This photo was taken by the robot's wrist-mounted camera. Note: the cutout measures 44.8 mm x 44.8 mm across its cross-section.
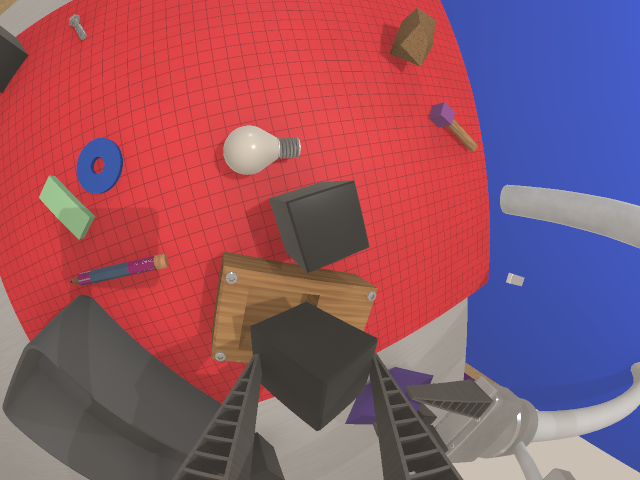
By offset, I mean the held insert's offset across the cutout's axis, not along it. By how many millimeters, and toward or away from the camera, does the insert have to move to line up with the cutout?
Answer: 3 mm toward the camera.

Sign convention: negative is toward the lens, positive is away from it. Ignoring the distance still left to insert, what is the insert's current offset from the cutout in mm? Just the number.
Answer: 3

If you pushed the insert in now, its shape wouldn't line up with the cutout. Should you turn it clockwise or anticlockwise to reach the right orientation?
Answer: Turn it clockwise.

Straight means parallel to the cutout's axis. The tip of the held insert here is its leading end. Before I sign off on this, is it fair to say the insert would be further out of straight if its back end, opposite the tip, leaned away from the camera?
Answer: Yes

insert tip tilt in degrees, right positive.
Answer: -24

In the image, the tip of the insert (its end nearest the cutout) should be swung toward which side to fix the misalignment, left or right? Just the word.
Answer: right

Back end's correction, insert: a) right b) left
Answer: b

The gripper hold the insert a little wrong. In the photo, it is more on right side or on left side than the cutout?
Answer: Left side
